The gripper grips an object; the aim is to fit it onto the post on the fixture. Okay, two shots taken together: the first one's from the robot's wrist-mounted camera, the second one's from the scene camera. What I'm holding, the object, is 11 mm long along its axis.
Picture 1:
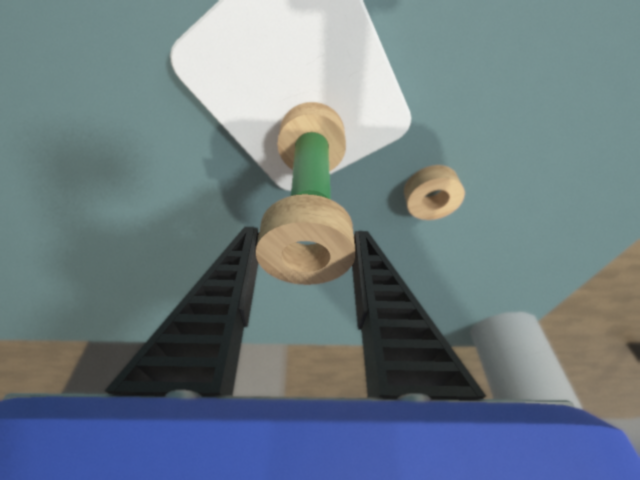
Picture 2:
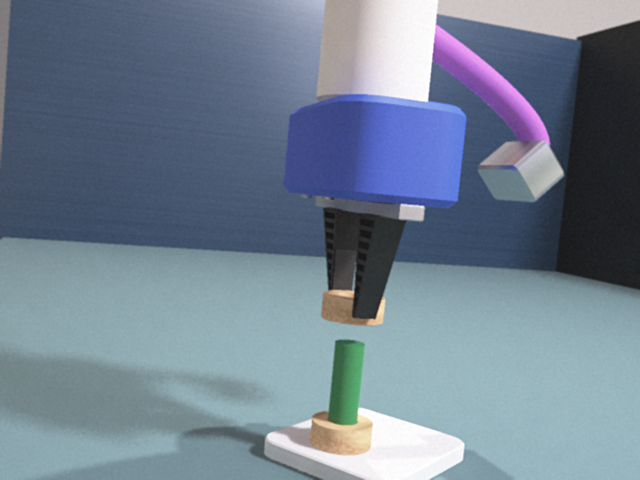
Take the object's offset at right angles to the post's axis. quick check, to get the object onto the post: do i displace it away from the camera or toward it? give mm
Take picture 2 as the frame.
toward the camera, 0.9 mm
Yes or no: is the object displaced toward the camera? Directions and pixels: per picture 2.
No
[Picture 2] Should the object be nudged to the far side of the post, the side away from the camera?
No
